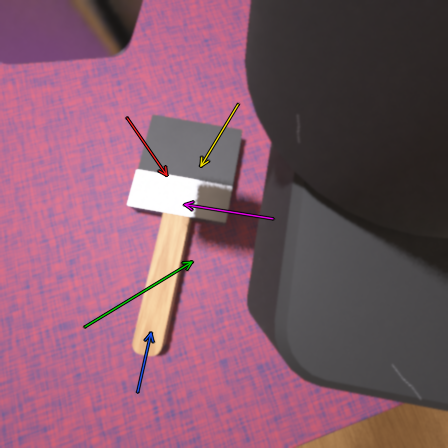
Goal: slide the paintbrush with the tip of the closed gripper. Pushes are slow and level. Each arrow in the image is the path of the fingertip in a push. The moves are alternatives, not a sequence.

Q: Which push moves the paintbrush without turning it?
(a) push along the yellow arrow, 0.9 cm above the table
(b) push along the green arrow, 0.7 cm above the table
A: (a)

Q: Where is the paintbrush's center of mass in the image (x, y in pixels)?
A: (181, 202)
